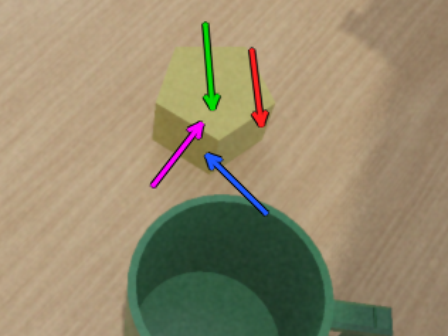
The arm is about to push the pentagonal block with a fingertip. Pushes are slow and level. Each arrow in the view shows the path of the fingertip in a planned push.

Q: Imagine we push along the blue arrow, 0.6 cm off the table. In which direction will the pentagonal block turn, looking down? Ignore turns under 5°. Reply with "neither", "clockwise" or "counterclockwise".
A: clockwise
